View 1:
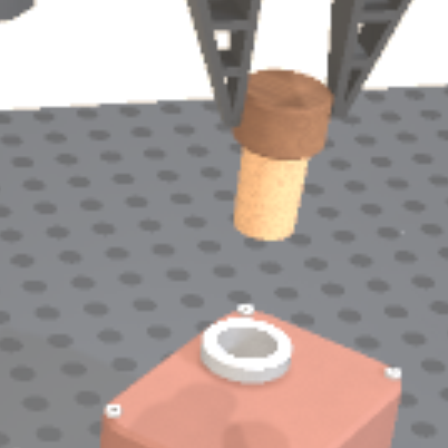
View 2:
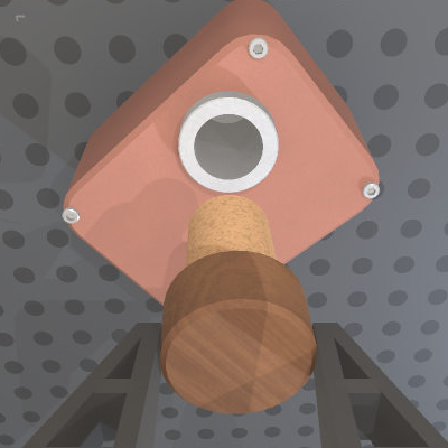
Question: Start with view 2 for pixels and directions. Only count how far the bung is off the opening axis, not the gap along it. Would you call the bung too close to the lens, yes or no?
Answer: No
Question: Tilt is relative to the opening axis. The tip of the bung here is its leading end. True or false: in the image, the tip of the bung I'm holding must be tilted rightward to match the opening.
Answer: True
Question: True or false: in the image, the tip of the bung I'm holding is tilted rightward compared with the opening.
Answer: False
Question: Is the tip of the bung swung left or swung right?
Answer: It's swung left.
